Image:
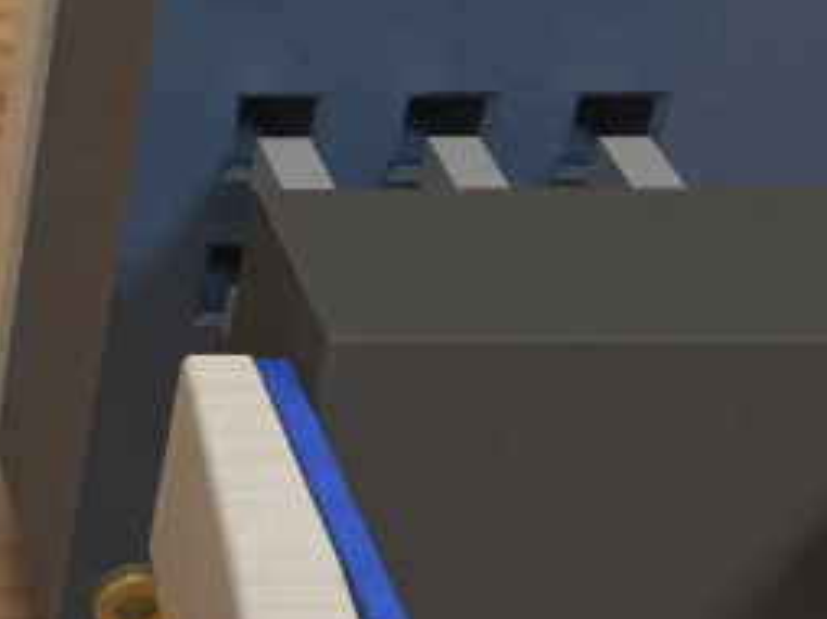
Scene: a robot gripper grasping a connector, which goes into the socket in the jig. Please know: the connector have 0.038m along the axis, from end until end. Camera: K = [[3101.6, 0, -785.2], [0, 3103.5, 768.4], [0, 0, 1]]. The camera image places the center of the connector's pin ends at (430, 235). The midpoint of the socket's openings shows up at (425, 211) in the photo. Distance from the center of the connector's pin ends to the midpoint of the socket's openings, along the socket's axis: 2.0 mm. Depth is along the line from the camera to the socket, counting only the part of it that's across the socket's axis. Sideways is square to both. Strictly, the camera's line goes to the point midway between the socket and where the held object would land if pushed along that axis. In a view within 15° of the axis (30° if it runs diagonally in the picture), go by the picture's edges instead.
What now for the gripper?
Move the connector 1 mm nearer to the camera. Then push it straight in.
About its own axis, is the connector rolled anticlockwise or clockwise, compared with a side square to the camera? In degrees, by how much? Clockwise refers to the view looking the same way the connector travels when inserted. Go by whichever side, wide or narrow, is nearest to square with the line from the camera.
clockwise, 35°
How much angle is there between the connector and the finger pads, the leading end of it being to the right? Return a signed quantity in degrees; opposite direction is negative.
0
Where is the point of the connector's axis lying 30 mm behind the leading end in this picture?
(549, 446)
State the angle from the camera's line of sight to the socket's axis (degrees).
32°
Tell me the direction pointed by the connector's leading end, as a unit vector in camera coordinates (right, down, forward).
[0.05, -0.60, 0.80]
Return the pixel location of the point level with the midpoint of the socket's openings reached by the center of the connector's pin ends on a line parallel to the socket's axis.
(423, 222)
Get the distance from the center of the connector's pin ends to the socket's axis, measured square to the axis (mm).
1 mm
